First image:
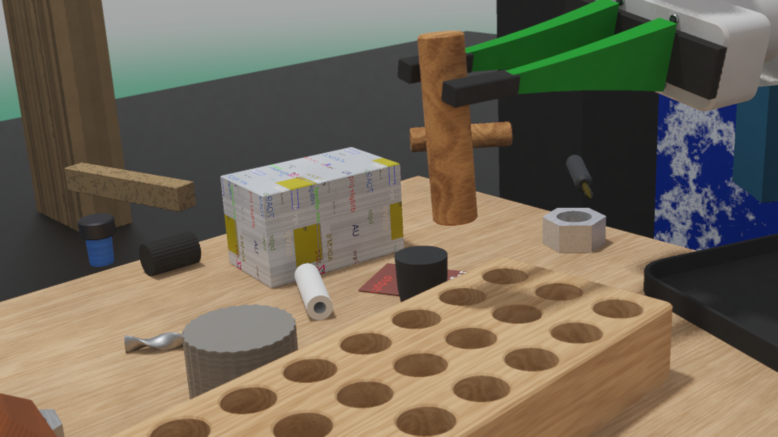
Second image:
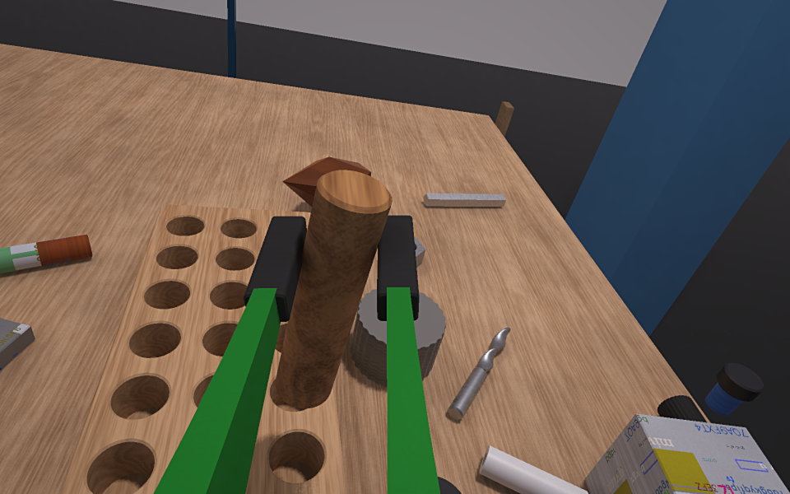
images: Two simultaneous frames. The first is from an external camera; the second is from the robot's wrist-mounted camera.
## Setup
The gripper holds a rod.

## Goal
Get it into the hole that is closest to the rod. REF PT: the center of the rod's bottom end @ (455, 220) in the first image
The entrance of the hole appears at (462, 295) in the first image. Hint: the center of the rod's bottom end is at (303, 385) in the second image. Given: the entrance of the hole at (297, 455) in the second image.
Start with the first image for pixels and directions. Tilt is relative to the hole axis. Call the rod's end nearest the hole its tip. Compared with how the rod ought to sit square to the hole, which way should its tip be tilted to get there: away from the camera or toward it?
Away from the camera
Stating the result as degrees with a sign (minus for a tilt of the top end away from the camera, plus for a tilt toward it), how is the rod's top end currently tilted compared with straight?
-4°
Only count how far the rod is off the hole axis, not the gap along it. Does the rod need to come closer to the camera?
No.
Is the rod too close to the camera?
Yes.
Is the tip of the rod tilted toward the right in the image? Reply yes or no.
yes
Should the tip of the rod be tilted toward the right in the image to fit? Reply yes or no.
no
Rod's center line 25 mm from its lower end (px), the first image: (450, 164)
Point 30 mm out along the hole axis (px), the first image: (460, 232)
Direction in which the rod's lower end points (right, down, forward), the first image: [0.09, 0.96, 0.25]
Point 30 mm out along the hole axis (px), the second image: (303, 407)
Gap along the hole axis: 37 mm
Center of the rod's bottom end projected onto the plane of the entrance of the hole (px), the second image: (295, 446)
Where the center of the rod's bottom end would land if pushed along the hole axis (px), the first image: (457, 298)
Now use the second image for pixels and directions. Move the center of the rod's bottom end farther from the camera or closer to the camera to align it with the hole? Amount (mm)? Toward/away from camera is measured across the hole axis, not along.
4 mm closer
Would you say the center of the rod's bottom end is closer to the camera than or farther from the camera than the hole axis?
Farther
